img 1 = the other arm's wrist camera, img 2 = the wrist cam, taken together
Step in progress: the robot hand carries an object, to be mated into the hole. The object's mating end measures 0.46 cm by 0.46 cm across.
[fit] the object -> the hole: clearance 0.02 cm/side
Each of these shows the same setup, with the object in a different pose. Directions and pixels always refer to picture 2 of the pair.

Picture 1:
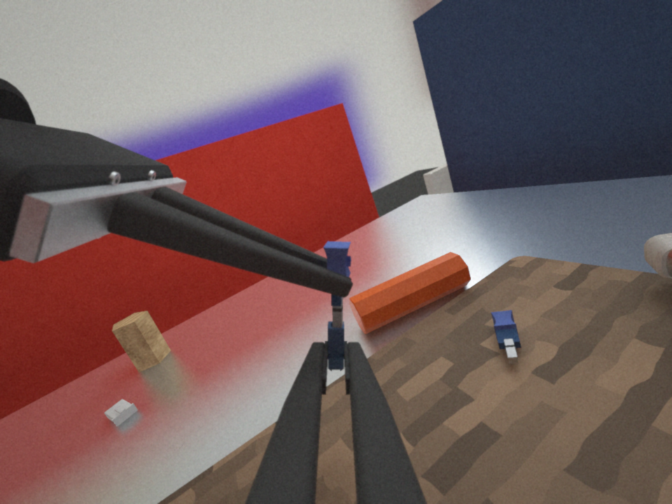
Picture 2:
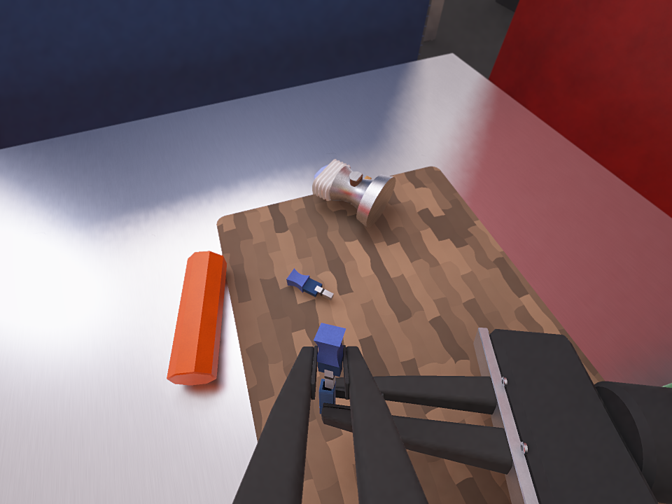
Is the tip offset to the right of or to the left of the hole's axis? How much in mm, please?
right, 1.5 mm
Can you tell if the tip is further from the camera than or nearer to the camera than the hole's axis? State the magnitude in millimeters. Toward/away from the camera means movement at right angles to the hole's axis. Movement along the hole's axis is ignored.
further, 0.6 mm
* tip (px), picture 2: (330, 384)

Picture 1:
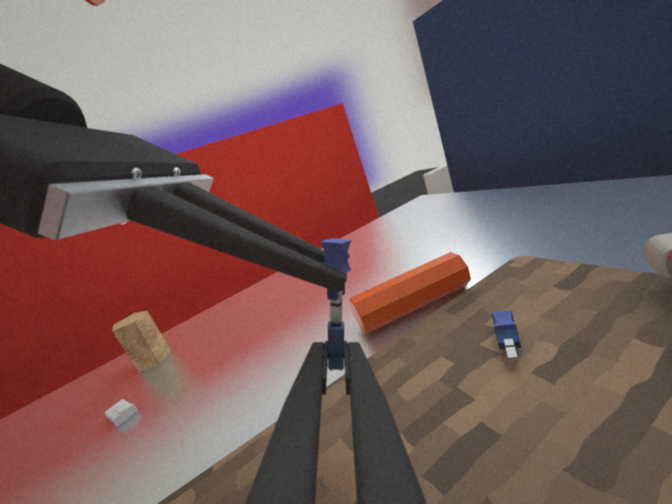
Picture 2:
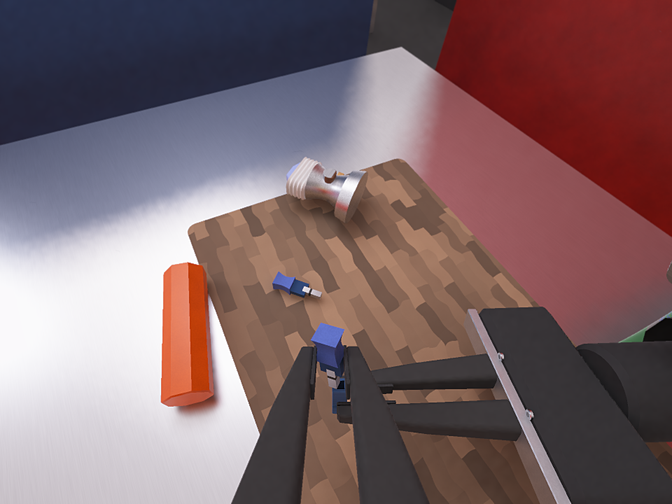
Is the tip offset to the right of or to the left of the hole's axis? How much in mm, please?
left, 2.8 mm
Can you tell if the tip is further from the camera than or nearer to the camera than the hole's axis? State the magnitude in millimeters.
0.0 mm
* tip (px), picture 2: (334, 384)

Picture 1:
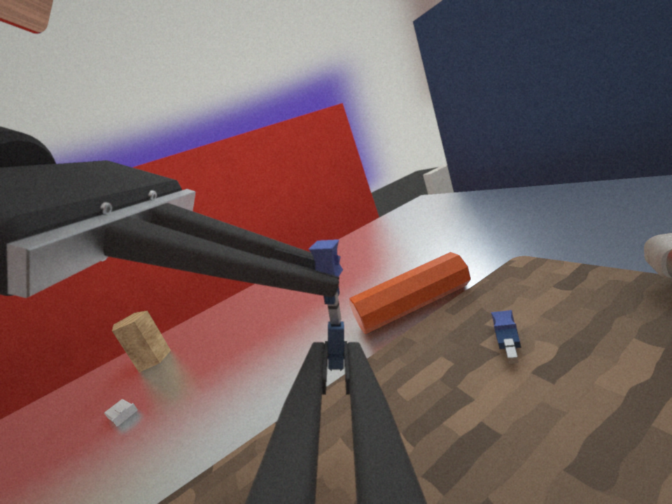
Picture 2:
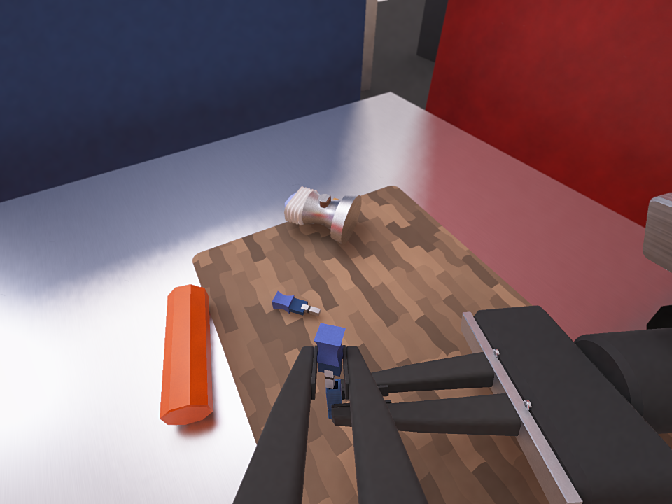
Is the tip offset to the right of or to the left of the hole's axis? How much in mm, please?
left, 1.7 mm
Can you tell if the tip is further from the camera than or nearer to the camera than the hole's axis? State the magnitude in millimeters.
further, 0.1 mm
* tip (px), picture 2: (330, 384)

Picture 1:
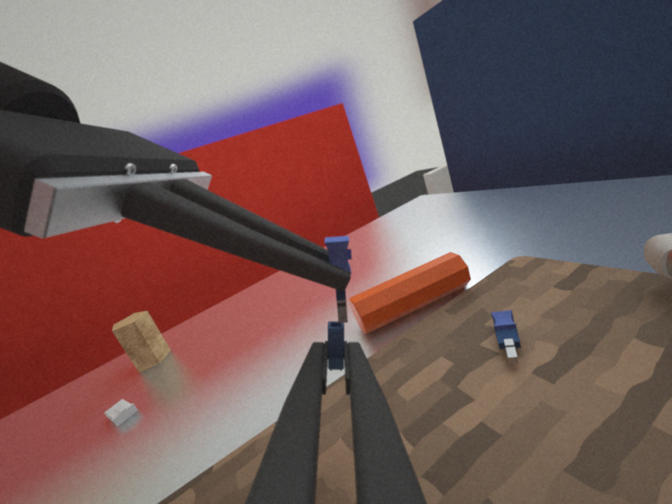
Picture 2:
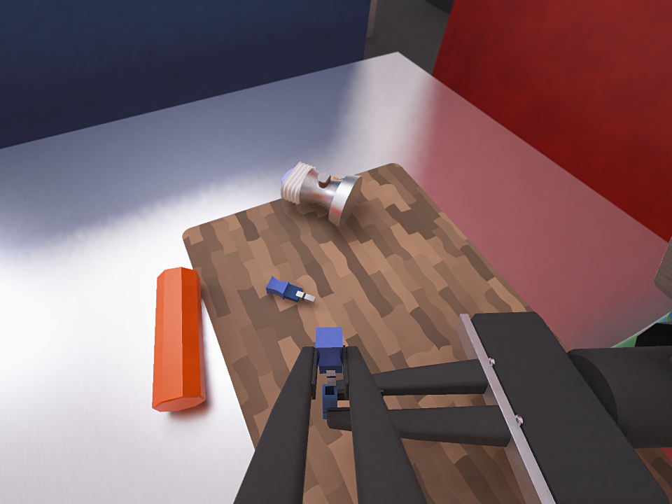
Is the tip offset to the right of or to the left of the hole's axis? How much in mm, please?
right, 1.0 mm
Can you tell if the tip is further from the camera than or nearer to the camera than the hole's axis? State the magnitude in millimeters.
further, 3.4 mm
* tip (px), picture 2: (331, 381)

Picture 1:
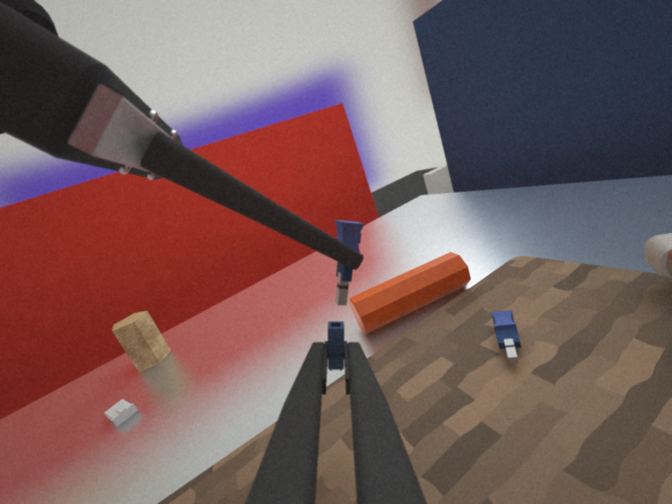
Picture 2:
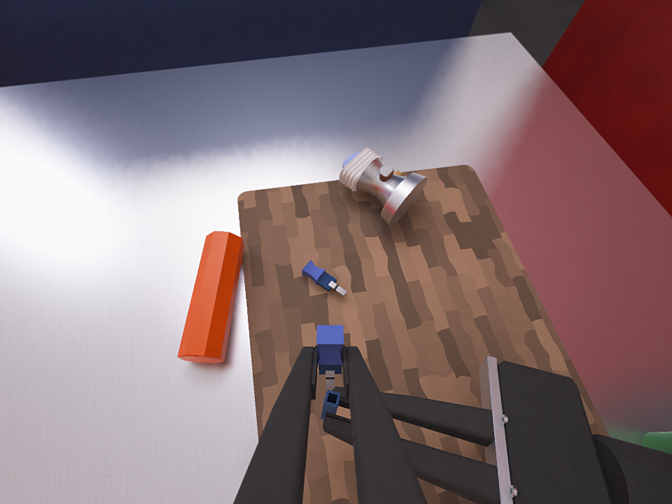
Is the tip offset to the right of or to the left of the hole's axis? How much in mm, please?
left, 2.6 mm
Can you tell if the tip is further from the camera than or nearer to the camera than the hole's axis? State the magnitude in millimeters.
further, 2.6 mm
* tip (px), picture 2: (330, 384)

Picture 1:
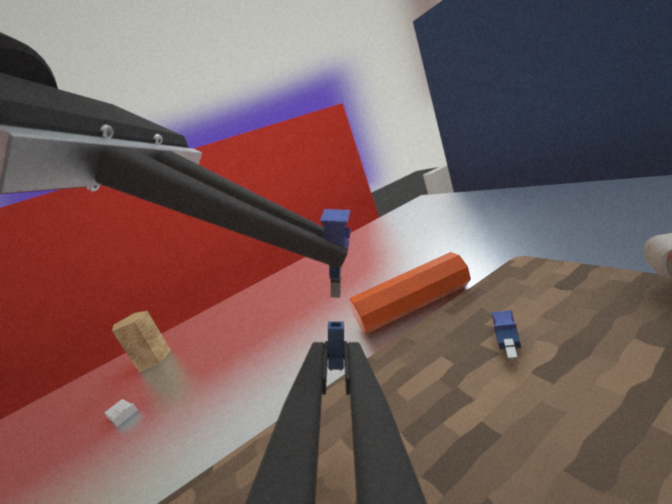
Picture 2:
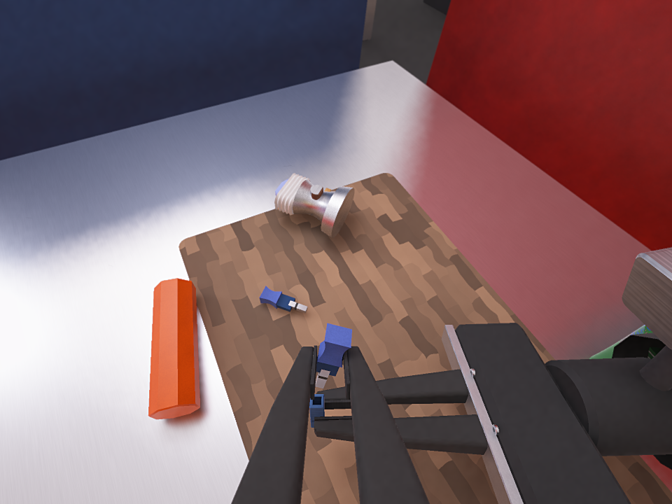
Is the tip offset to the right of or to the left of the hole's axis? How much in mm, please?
right, 1.8 mm
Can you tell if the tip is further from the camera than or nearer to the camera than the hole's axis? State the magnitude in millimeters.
nearer, 0.1 mm
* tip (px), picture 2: (319, 383)
